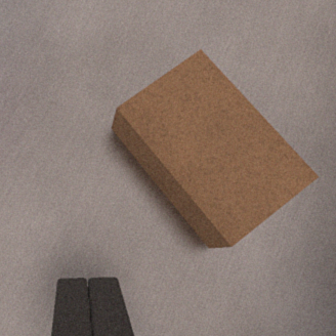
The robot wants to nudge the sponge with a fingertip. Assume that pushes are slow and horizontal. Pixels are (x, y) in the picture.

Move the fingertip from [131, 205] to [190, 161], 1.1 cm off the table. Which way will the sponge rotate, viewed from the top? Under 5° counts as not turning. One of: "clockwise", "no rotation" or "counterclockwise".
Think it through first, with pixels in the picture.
In the picture, it goes mostly right.
The center of mass is at [204, 150].
The push's line passes through the center of mass.
Pushing right, through the center of mass, slides it with almost no turn.
Answer: no rotation
